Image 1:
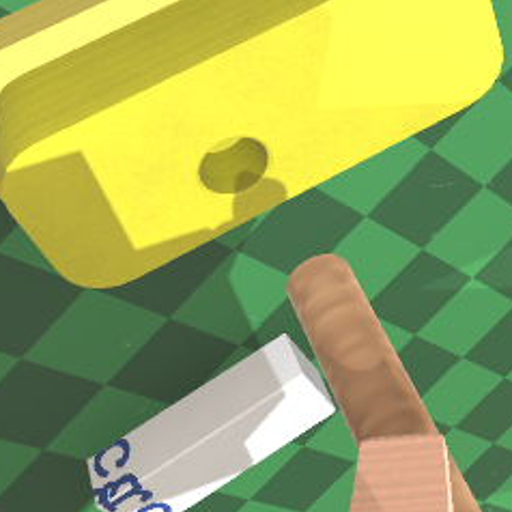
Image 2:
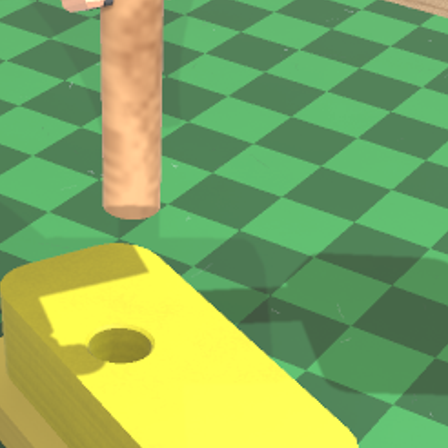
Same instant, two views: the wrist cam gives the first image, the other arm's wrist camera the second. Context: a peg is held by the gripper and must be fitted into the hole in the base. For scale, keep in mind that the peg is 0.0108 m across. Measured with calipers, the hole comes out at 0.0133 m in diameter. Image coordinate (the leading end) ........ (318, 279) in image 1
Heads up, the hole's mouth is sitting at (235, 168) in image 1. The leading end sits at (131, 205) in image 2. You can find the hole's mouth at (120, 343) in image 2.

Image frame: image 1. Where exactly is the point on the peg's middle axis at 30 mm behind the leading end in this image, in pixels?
(390, 425)

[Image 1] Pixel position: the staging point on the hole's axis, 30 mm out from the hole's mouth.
(285, 276)

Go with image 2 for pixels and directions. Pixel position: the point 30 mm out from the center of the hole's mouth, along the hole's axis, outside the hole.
(119, 214)

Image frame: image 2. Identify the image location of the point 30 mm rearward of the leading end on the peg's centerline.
(131, 50)

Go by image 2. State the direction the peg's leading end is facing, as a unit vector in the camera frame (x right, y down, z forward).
[-0.07, 0.73, 0.68]

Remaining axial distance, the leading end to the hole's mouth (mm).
34 mm

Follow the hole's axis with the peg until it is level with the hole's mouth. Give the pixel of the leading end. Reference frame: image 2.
(131, 354)

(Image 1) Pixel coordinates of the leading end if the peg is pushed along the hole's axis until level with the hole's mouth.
(257, 156)

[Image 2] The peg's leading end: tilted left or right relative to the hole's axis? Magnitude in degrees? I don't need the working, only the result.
0 degrees

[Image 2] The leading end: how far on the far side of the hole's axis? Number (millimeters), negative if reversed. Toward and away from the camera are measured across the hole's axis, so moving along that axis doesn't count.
-4

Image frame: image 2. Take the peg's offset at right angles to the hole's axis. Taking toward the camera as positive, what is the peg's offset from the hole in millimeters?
4 mm

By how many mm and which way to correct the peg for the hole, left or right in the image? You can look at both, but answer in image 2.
2 mm left

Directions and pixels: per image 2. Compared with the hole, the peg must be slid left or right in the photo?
Left

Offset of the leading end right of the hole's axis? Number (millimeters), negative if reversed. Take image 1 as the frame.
5

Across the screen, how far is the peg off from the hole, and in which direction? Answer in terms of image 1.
5 mm to the right
